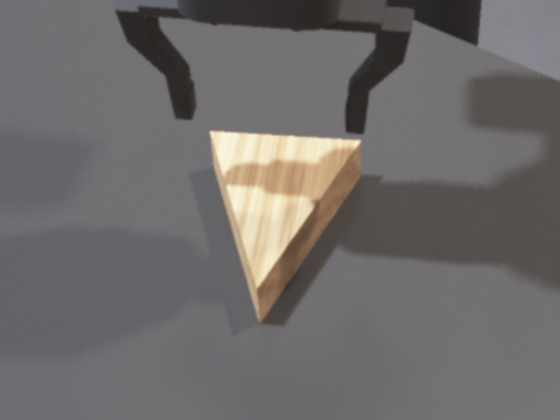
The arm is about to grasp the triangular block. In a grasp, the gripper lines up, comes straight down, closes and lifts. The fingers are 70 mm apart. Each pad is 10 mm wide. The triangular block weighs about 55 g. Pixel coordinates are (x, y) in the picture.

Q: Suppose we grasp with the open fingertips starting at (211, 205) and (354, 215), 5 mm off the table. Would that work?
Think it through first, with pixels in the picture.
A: Way in: clear.
The fingers overlap it by 20 mm from their tips.
Width at the pads: 54 mm
Once gripped, the pads press on it about 20° from head-on.
Weight: about 55 g
Center of mass: (277, 201), 1 mm horizontally from the middle of where it's gripped
The pads can hold that.
Answer: Yes.
